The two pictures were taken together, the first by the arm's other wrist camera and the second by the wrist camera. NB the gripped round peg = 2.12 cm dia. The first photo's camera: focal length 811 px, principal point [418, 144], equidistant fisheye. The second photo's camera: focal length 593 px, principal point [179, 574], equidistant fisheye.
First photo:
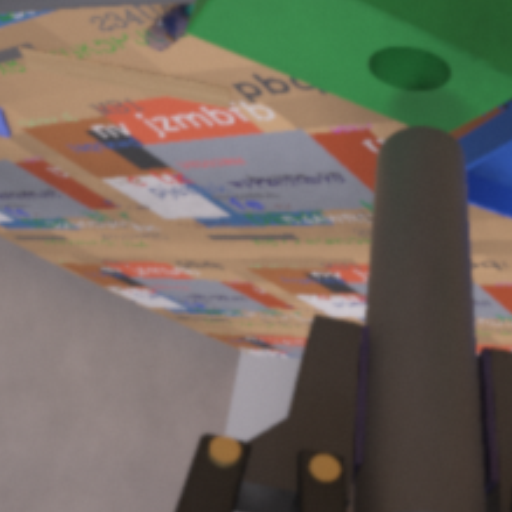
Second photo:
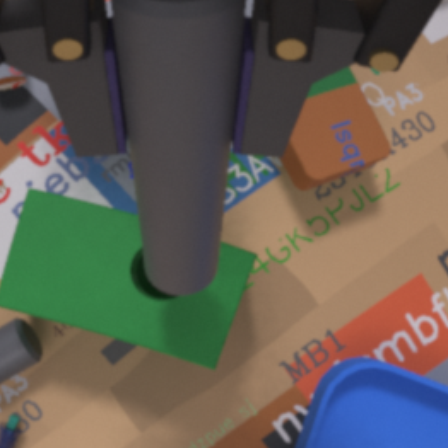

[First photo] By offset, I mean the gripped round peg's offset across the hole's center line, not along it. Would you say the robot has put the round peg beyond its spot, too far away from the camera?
Yes

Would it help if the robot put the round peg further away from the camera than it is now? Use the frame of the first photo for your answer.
No

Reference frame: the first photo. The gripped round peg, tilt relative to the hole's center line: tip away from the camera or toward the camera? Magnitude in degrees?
away, 28°

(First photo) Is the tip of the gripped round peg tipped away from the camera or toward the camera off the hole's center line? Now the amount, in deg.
away, 28°

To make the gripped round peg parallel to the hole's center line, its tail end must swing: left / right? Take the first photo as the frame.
left

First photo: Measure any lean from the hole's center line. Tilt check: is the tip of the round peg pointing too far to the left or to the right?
left
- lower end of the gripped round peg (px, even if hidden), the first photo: [420, 156]
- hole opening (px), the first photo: [409, 69]
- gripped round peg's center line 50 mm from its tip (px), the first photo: [419, 312]
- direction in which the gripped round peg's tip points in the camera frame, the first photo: [0.01, -0.59, 0.80]
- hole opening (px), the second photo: [162, 270]
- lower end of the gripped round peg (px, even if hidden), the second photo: [181, 267]
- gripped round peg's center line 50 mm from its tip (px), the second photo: [180, 162]
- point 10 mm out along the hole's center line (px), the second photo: [161, 269]
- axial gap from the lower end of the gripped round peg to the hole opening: 23.2 mm
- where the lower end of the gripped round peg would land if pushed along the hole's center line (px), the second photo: [181, 269]
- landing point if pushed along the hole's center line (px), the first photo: [432, 75]

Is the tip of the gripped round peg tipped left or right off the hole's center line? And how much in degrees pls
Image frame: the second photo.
0°
